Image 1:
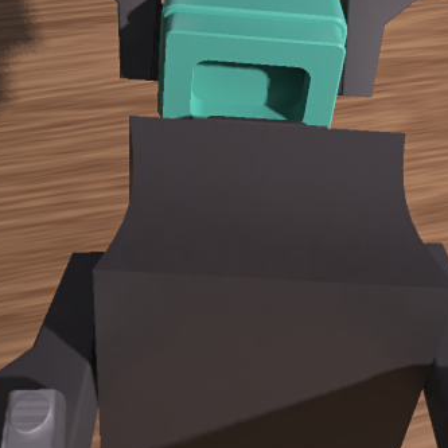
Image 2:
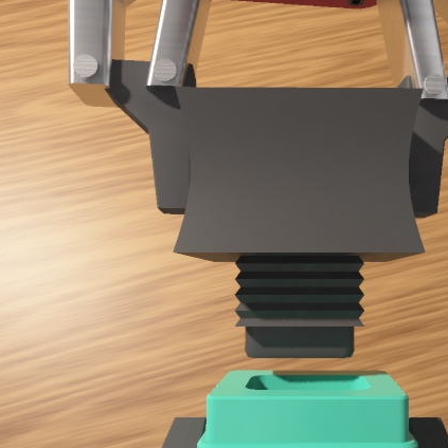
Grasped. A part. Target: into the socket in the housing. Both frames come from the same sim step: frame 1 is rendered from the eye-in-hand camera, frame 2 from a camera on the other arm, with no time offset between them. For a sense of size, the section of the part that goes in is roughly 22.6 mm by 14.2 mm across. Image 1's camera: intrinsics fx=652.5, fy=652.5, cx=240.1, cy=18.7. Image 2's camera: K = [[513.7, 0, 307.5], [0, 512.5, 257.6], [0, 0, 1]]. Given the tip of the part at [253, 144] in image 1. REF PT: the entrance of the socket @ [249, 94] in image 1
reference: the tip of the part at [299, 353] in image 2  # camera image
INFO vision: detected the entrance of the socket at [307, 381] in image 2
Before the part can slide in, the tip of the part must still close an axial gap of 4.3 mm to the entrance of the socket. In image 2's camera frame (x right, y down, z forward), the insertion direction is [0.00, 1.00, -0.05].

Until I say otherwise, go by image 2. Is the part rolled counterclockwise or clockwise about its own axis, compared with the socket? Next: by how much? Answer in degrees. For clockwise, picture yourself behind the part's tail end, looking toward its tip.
counterclockwise, 1°

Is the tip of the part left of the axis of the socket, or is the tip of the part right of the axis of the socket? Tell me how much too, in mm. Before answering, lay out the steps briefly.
Tip at [299, 353], socket at [307, 381]
Gap along the axis ≈ 4.3 mm
Pushed straight in, it lands at [299, 373]
Its miss has a component of 7.8 px left
Scale that way ≈ 4.86 px/mm
Offset = 7.8 / 4.86 = 1.6 mm
So: left, 1.6 mm

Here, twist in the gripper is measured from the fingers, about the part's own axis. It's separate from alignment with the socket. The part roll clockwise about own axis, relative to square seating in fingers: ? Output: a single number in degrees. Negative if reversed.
7

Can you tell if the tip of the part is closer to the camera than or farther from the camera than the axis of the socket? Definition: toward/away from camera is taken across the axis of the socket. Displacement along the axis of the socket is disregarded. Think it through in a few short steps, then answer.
Image 2: tip at [299, 353], socket at [307, 381]
Image 1: tip at [253, 144], socket at [249, 94]
Let g be the gap along the axis, d the offset away from image 2's camera, and s the offset to the right in image 2
s ≈ -1.6 mm
In image 2 it looks 5.9 mm out along the axis: 0.98 g + 0.19 d = 5.9
In image 1 it looks 10.0 mm out along the axis: 0.59 g + 0.8 d - 0.09 s = 10.0
Solving: g = 4.2 mm, d = 9.2 mm
So: farther

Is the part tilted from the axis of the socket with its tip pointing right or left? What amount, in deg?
0°

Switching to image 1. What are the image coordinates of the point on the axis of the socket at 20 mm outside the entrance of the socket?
[251, 162]

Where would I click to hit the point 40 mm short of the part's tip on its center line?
[258, 321]

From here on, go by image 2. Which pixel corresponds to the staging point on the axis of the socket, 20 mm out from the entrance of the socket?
[307, 280]

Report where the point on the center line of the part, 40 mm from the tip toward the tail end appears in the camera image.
[299, 169]

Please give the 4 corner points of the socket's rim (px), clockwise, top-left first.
[252, 374], [363, 374], [372, 389], [243, 389]

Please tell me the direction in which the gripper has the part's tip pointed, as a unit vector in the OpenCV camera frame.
[0.00, 1.00, -0.05]

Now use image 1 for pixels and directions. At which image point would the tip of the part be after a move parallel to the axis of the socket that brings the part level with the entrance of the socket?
[253, 130]
